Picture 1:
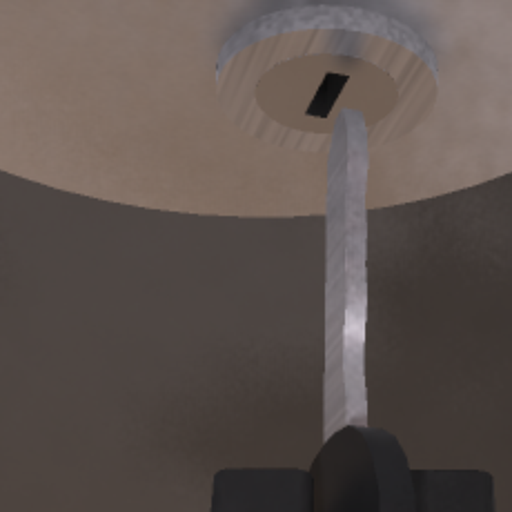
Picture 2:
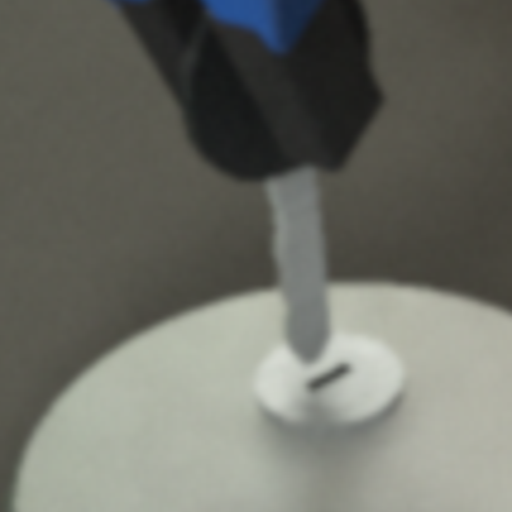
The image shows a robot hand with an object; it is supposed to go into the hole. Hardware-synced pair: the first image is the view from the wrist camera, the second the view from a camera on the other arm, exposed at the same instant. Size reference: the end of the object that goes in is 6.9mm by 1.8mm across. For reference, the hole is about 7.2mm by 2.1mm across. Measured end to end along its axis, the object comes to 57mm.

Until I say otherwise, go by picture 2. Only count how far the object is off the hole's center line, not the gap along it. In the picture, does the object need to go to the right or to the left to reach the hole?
It needs to go to the right.

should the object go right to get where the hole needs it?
yes

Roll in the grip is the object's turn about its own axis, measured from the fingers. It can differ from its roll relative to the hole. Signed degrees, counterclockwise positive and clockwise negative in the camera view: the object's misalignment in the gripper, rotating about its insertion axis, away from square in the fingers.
-17.8°

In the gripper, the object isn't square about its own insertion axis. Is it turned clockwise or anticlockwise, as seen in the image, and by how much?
clockwise, 17.8°

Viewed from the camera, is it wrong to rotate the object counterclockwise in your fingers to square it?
No
